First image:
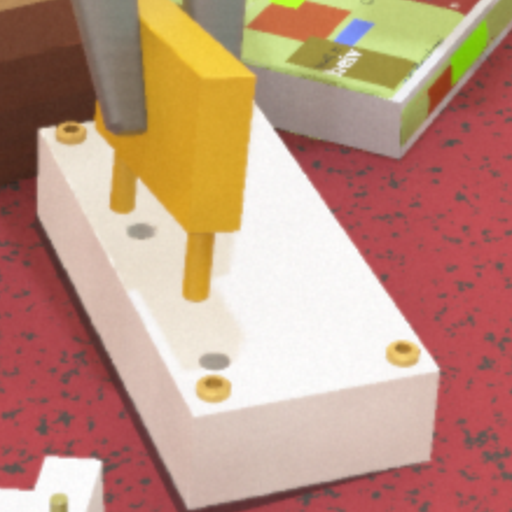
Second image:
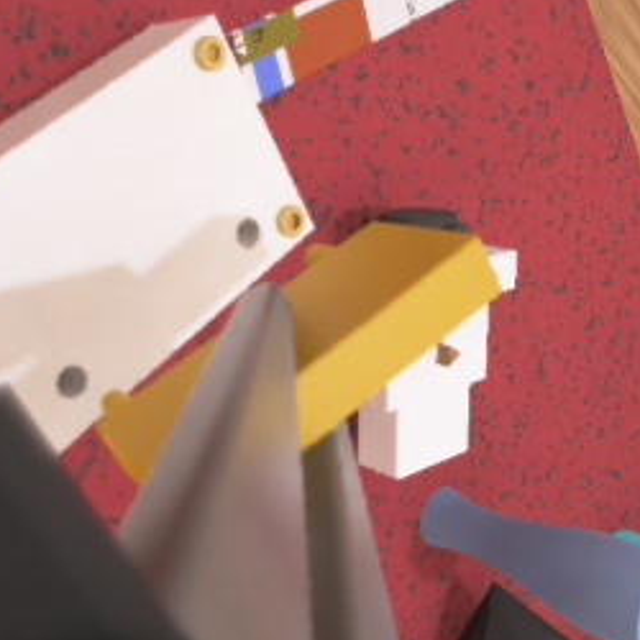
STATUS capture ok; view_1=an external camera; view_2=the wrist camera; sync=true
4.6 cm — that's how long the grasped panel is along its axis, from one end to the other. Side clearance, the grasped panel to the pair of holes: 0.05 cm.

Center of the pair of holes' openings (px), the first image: (176, 292)
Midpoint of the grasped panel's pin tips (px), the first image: (156, 252)
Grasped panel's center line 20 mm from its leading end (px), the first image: (165, 155)
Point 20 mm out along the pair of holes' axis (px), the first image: (181, 206)
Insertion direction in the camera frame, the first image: [-0.11, 0.90, 0.43]
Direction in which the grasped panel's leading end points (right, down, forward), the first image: [-0.12, 0.97, 0.22]
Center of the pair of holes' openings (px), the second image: (166, 303)
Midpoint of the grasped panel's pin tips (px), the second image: (218, 326)
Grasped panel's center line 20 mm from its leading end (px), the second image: (266, 346)
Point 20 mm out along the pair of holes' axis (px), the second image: (230, 316)
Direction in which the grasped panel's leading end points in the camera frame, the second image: [-0.46, -0.13, 0.88]
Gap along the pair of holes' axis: 11.2 mm
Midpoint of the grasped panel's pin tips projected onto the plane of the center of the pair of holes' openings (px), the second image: (183, 319)
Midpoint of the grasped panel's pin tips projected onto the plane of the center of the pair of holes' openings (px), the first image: (154, 300)
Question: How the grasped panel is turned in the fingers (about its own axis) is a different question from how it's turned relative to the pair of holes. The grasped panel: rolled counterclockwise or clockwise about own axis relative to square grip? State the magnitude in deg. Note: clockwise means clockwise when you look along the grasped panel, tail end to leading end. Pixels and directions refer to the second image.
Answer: 0 deg
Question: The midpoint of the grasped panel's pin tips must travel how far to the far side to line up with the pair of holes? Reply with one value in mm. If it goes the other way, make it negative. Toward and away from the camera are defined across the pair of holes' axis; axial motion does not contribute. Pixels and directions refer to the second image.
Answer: -4.6
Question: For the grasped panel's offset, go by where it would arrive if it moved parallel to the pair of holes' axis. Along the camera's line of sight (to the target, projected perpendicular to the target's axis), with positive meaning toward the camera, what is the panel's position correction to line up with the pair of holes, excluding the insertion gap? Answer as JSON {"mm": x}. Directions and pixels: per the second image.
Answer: {"mm": 4.6}
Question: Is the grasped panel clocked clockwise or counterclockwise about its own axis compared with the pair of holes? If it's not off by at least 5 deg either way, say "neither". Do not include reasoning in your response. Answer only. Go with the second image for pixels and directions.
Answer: neither
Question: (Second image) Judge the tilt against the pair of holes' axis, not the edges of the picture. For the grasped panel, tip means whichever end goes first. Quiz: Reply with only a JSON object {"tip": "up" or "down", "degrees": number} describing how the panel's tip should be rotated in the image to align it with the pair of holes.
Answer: {"tip": "down", "degrees": 4}
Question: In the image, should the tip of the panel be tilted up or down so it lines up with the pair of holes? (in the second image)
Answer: down
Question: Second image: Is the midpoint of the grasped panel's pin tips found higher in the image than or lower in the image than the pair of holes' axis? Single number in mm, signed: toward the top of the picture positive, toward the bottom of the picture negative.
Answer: -2.3
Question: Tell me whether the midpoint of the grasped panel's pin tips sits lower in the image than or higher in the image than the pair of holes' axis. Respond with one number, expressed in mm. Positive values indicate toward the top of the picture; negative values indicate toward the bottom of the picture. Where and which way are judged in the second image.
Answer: -2.3
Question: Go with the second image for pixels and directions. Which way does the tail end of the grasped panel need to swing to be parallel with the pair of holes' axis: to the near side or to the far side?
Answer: Far side
